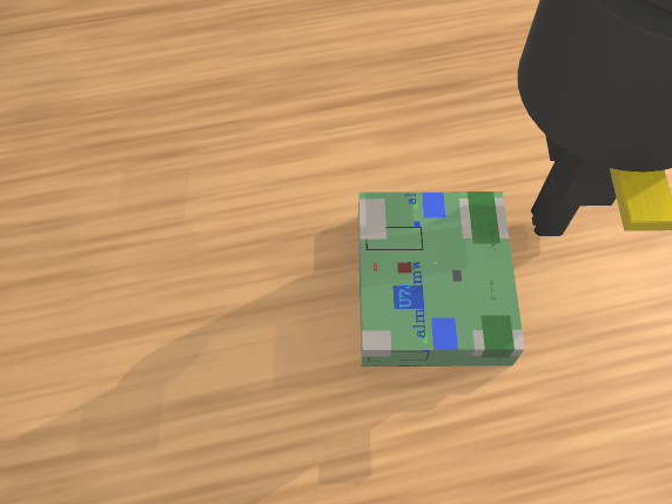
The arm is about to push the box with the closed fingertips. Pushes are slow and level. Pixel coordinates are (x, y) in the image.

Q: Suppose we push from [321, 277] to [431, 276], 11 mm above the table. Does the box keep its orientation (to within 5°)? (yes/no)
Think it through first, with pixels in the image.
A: In the image, it goes mostly right.
The center of mass is at [433, 276].
The push's line passes through the center of mass.
Pushing right, through the center of mass, slides it with almost no turn.
Answer: yes
